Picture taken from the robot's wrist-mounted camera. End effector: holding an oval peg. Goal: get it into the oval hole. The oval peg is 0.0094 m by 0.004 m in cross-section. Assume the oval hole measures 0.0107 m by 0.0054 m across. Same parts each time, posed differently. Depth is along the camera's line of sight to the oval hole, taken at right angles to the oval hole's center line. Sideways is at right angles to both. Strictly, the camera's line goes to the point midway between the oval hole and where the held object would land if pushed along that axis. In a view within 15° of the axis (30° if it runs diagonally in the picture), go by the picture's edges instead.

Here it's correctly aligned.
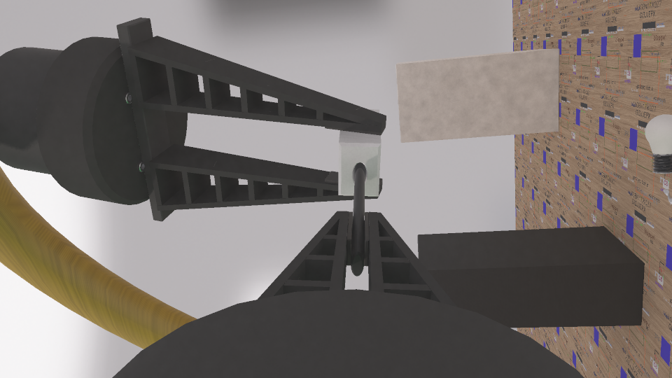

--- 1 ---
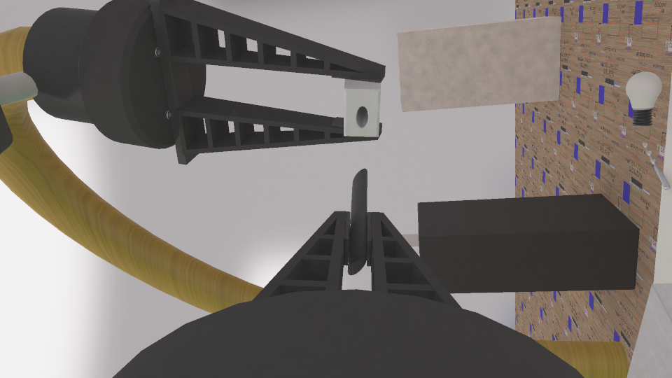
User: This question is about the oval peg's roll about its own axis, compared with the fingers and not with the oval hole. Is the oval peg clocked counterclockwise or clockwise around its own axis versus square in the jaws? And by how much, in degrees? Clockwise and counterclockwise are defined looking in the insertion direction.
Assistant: Clockwise, 29.3°
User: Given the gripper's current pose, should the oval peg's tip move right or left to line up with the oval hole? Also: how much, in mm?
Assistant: 0 mm
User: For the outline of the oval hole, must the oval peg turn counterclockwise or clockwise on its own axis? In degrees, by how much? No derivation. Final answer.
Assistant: Counterclockwise, 29.3°
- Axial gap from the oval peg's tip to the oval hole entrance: 44 mm

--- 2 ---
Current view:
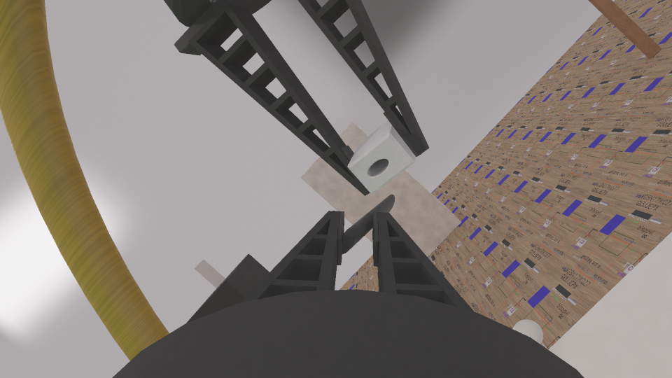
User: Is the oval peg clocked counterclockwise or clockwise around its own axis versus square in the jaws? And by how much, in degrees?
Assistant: Clockwise, 23.2°
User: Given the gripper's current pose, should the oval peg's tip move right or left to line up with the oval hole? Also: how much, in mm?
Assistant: Left, 8 mm
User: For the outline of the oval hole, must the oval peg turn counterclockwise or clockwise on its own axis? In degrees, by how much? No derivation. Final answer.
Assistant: Clockwise, 26.0°
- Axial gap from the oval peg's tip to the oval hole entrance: 16 mm

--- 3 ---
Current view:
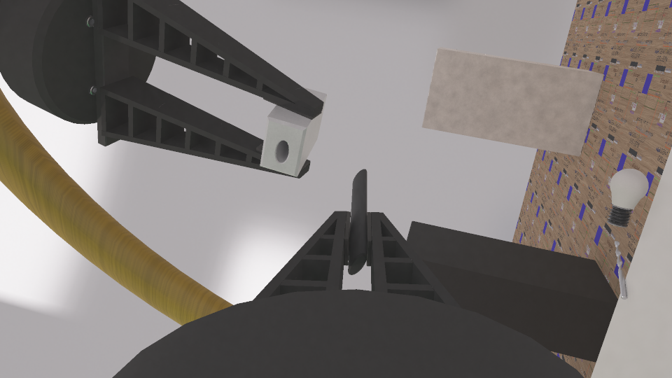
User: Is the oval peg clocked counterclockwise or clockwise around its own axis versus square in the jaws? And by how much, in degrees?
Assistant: Clockwise, 27.7°
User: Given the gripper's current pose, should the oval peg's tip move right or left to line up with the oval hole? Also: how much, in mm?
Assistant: Left, 33 mm
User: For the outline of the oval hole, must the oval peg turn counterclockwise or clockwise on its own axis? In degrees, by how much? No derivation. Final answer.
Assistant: Counterclockwise, 15.3°
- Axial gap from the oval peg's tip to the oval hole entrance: 6 mm

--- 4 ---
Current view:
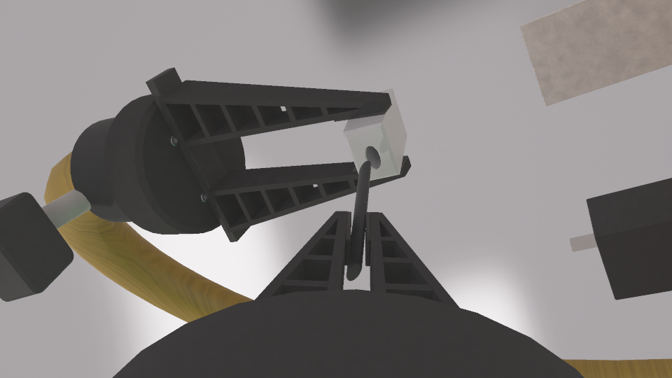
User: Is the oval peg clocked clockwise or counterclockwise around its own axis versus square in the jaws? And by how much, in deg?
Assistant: Clockwise, 18.0°
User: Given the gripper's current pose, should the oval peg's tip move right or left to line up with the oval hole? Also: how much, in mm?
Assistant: Right, 2 mm
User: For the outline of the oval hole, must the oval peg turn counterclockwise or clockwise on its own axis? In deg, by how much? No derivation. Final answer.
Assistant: Counterclockwise, 38.5°
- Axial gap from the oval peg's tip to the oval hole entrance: 7 mm

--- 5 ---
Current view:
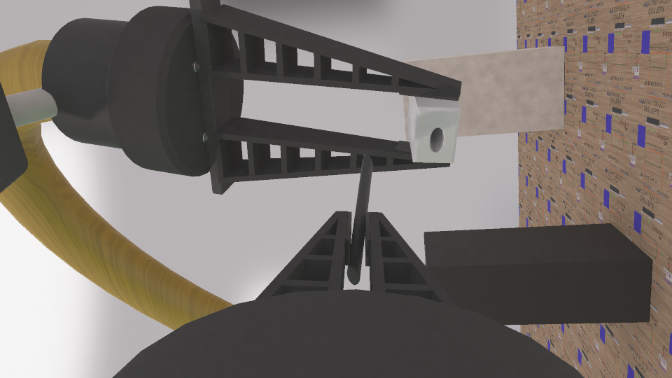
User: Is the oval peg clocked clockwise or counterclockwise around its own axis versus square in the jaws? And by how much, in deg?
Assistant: Counterclockwise, 6.1°
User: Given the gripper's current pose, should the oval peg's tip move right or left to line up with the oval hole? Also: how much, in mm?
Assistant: Right, 28 mm
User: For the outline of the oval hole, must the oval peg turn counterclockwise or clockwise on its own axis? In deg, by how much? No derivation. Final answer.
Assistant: Clockwise, 5.7°
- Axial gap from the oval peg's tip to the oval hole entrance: 10 mm

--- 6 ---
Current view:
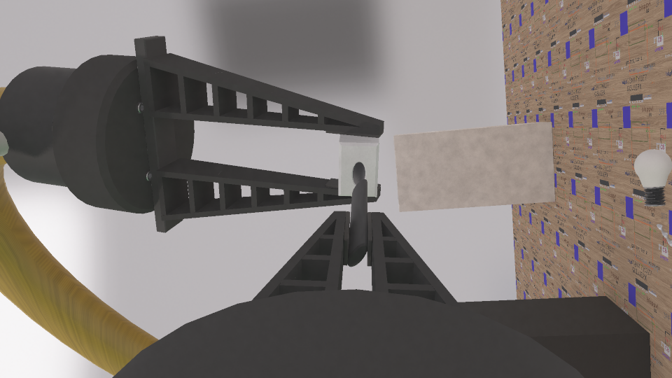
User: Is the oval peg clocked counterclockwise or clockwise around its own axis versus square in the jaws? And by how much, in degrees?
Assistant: Clockwise, 31.7°
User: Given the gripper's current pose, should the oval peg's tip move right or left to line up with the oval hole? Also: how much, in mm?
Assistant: 0 mm
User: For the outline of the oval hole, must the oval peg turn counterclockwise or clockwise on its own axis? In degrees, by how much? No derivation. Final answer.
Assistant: Counterclockwise, 31.7°
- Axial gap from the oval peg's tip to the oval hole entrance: 11 mm

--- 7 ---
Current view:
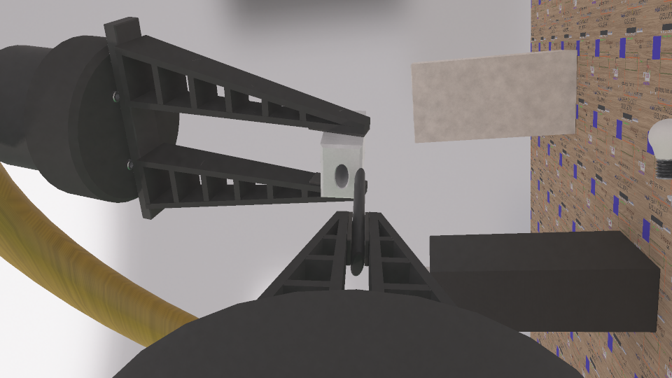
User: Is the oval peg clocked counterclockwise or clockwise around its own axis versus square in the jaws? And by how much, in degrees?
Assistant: Clockwise, 6.8°
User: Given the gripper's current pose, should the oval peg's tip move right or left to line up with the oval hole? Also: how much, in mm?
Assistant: Left, 7 mm
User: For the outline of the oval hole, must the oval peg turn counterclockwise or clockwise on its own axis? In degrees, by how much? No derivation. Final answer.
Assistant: Counterclockwise, 6.8°
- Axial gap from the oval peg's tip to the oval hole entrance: 0 mm
